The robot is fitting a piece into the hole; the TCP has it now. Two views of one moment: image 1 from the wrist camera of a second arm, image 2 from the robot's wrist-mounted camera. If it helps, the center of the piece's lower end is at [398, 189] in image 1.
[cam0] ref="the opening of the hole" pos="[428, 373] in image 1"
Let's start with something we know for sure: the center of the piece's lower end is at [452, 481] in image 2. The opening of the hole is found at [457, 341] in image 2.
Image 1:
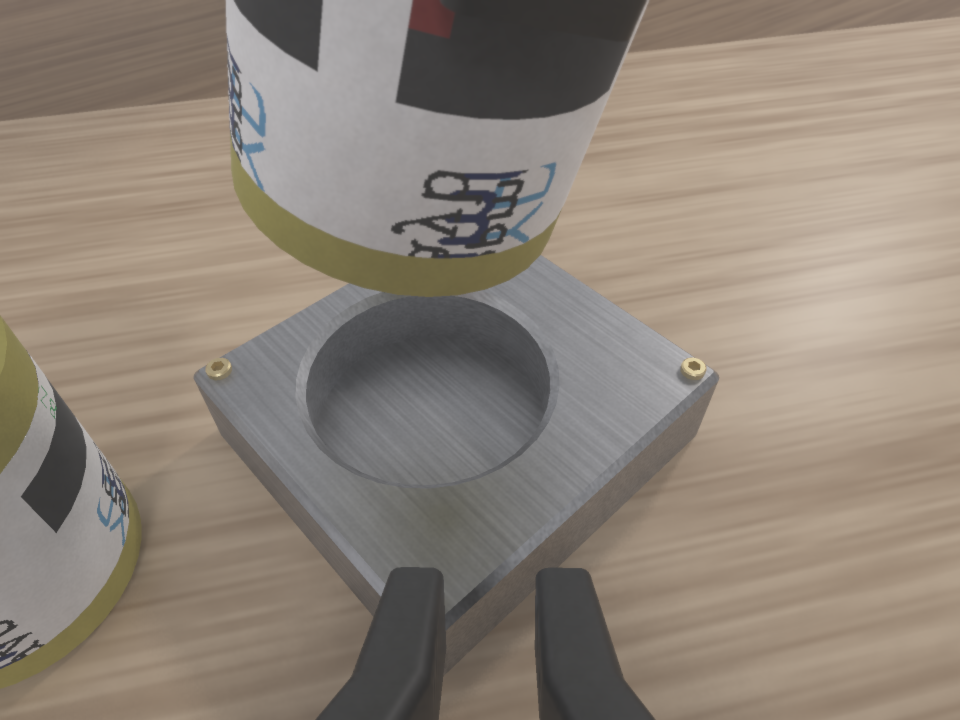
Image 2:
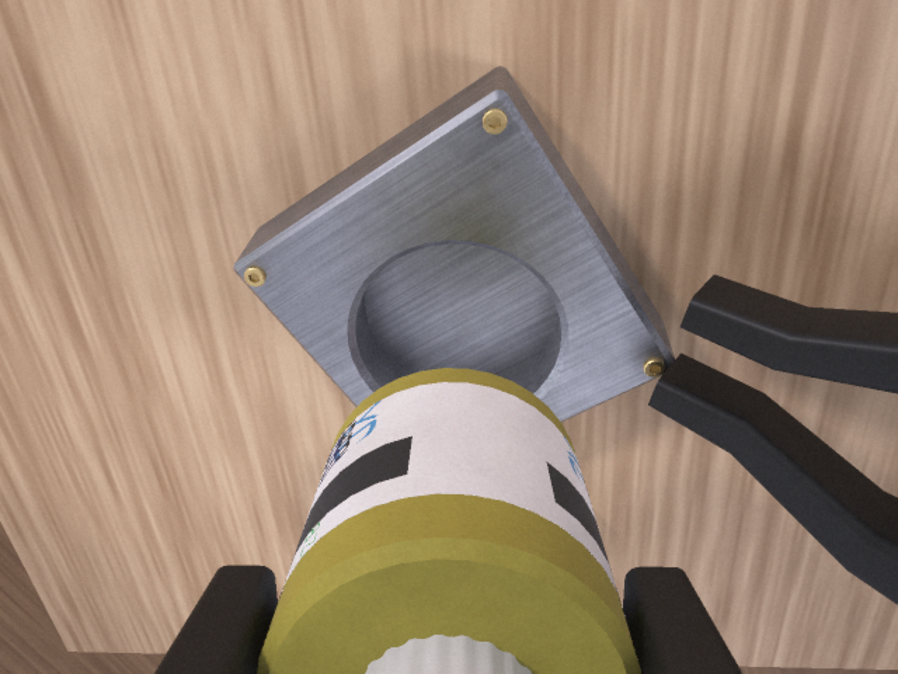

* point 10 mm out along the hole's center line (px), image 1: [425, 345]
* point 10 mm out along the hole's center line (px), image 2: [454, 361]
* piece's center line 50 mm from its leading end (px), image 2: [449, 635]
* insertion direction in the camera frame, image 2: [0.08, -0.53, 0.84]
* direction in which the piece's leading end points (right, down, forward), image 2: [0.03, -0.32, 0.95]
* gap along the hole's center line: 54.0 mm
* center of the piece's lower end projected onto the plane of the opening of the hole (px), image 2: [464, 349]
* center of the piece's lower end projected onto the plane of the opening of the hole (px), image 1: [418, 382]
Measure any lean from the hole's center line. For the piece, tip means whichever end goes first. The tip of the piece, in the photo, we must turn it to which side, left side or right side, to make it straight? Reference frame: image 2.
right
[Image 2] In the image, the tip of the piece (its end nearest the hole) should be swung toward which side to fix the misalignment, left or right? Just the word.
right
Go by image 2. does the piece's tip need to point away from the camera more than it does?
no
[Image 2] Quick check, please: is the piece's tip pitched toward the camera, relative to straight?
No
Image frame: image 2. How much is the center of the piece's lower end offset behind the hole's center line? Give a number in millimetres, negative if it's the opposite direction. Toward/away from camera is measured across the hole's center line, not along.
+2.3
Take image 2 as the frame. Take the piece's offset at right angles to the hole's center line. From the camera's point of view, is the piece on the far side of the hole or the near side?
The far side
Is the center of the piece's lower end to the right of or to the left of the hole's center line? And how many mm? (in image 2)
right, 2.4 mm
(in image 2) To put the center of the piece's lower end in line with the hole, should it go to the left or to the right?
left
